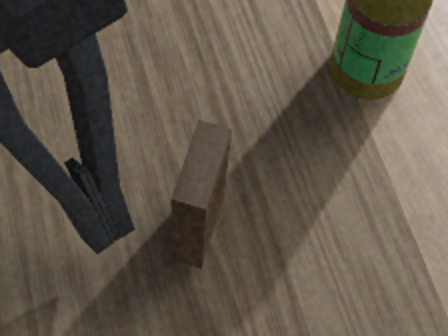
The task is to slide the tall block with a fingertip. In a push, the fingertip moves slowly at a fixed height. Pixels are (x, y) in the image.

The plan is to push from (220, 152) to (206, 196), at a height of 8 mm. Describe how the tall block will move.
It slides along with almost no turn.
